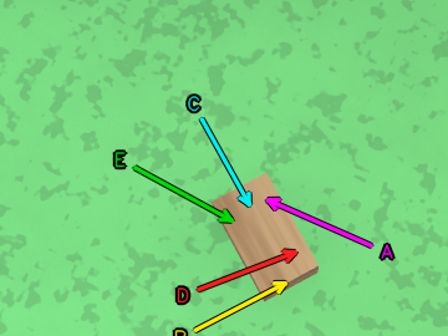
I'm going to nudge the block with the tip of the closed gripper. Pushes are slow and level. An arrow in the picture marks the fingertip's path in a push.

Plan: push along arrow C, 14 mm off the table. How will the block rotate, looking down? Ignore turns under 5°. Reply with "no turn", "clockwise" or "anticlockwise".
no turn
